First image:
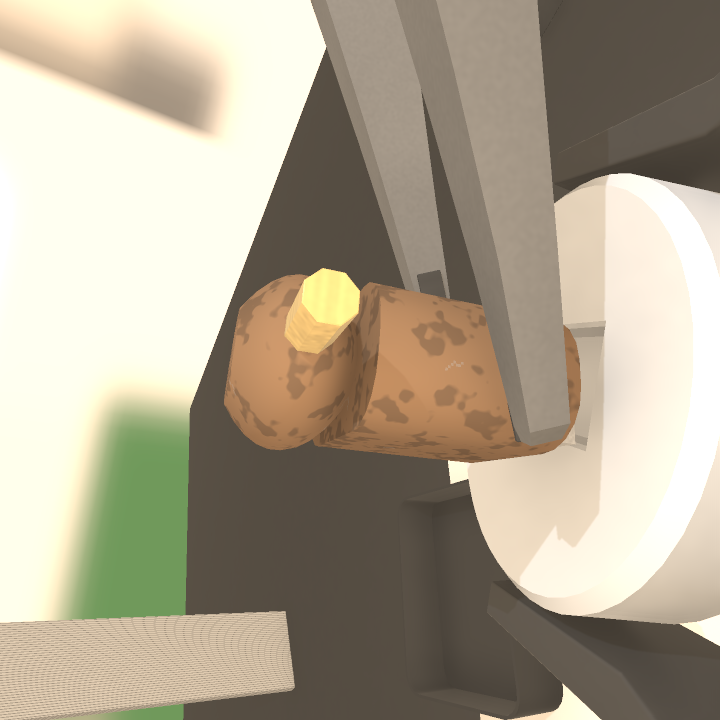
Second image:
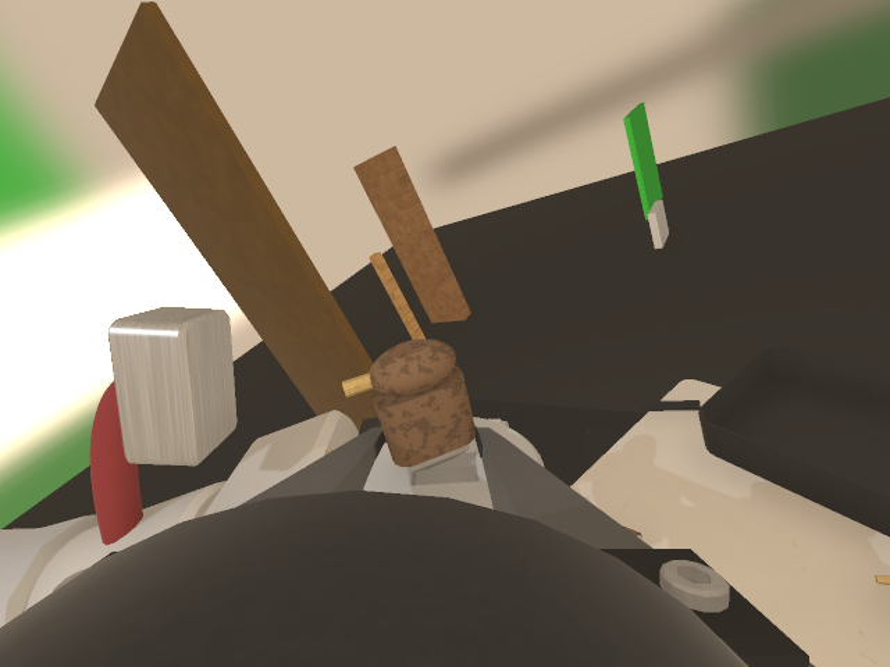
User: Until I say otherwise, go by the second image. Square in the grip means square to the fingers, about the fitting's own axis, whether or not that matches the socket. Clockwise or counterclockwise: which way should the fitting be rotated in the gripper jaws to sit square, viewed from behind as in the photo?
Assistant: Clockwise
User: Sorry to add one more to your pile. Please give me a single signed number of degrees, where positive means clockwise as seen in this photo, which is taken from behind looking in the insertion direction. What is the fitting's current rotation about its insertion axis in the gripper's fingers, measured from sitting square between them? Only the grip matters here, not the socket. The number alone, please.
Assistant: -18
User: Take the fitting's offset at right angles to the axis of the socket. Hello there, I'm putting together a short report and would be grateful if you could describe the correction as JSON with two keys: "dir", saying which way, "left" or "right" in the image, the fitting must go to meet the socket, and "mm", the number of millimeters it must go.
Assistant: {"dir": "right", "mm": 2}
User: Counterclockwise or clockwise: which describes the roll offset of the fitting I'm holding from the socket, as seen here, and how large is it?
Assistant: Counterclockwise, 18°.
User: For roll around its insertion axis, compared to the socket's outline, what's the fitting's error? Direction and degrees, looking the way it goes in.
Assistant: Counterclockwise 18°
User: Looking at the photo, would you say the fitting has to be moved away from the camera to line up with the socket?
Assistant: No
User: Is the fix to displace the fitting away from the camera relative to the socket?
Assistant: No
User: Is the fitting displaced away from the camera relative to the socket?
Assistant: Yes
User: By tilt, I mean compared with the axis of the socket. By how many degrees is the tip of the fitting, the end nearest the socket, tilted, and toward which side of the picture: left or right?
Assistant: 8° to the right
